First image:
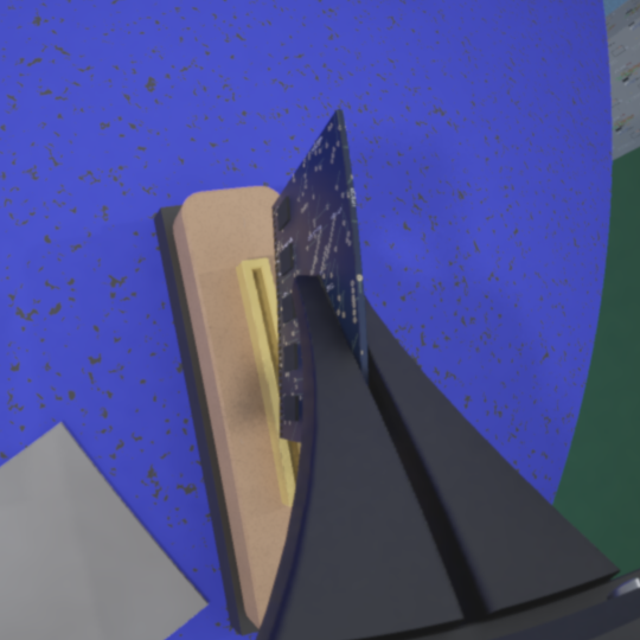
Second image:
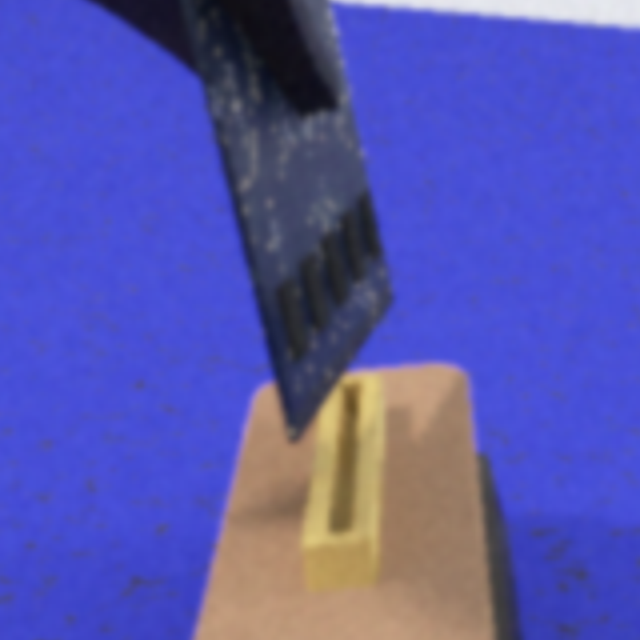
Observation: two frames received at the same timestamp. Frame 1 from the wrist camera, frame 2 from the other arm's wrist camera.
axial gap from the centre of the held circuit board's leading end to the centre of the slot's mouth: 7.4 mm
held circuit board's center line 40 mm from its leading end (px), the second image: (289, 112)
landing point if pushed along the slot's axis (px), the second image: (353, 410)
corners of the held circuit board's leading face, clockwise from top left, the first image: (271, 211), (276, 211), (284, 433), (279, 433)
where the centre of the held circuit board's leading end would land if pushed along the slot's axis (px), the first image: (271, 322)
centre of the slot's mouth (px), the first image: (281, 381)
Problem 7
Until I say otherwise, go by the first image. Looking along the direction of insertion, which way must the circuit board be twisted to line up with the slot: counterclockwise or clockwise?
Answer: counterclockwise
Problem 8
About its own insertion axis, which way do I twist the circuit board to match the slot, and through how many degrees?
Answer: Counterclockwise, through 11 degrees.
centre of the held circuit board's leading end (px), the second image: (348, 366)
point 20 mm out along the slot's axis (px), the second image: (330, 317)
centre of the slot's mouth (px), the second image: (345, 447)
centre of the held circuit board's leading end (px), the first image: (279, 318)
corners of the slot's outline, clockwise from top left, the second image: (341, 380), (361, 378), (350, 531), (325, 533)
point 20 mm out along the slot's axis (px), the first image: (306, 376)
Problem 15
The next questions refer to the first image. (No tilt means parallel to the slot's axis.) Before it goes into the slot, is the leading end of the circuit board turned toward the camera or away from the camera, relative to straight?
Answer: away
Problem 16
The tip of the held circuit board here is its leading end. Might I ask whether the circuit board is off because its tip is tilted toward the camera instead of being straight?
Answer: No
